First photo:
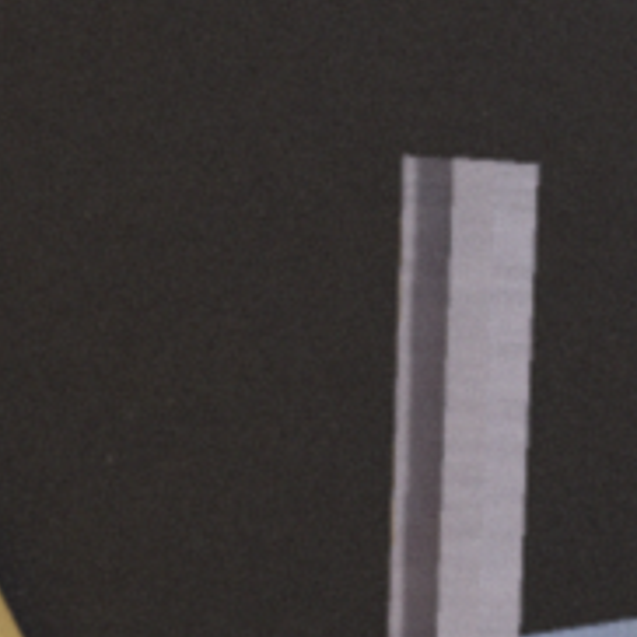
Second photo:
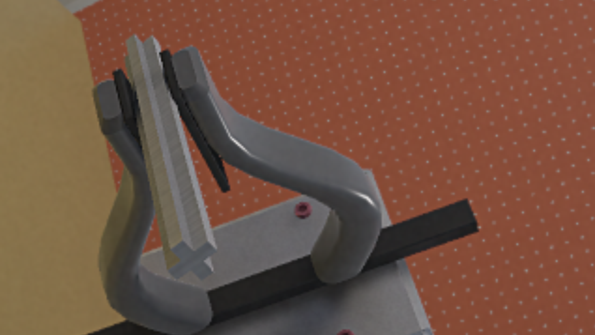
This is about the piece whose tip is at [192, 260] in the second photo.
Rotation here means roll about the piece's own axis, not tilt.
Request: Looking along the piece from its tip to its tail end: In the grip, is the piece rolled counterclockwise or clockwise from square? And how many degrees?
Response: Counterclockwise, 16 degrees
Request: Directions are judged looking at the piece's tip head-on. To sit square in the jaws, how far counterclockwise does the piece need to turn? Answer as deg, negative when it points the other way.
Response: -16
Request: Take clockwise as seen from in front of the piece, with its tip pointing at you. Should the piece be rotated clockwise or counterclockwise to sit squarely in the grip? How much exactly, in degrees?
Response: Clockwise, 16 degrees
